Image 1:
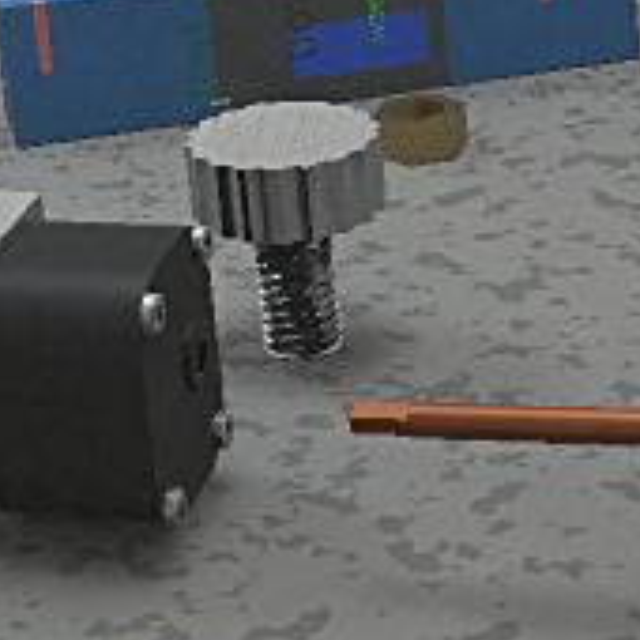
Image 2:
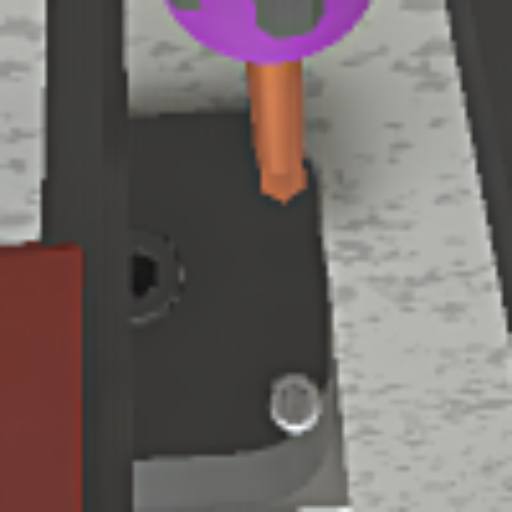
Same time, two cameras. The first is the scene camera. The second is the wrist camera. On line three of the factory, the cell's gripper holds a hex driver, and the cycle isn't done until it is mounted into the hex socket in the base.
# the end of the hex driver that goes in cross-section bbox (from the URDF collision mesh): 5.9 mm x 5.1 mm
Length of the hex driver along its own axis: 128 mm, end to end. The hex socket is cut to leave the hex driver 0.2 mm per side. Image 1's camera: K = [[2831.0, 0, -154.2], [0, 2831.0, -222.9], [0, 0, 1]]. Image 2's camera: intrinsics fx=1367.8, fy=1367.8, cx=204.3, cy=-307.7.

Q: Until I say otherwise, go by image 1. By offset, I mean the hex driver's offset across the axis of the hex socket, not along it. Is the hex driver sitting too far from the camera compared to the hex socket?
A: No
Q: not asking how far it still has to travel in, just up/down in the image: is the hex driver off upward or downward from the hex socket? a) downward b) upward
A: a
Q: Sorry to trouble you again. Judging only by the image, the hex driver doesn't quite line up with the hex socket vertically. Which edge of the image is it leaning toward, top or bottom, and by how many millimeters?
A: Bottom, 9 mm
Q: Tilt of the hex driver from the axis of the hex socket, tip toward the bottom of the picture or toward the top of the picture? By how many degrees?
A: 2° down
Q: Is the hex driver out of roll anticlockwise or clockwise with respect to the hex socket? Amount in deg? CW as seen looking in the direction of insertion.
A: Hard to tell from this view: probably between 24° clockwise and 6° anticlockwise. A closer look or another angle would help.
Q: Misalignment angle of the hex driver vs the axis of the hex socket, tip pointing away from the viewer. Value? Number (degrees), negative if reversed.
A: 2
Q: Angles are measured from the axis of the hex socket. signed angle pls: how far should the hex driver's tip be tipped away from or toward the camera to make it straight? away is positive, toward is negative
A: -2°
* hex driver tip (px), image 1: (352, 418)
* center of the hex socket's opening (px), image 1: (202, 357)
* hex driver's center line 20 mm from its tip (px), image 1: (472, 422)
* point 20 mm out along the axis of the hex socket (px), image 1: (312, 363)
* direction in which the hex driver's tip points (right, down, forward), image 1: [-0.90, 0.07, 0.44]
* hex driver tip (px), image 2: (282, 178)
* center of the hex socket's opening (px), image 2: (137, 273)
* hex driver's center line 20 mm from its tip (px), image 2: (277, 114)
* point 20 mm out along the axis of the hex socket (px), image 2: (118, 220)
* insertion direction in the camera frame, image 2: [0.09, 0.66, 0.75]
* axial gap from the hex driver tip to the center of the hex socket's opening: 32 mm
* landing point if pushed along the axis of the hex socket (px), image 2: (292, 270)
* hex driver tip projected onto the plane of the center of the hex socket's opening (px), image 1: (166, 406)
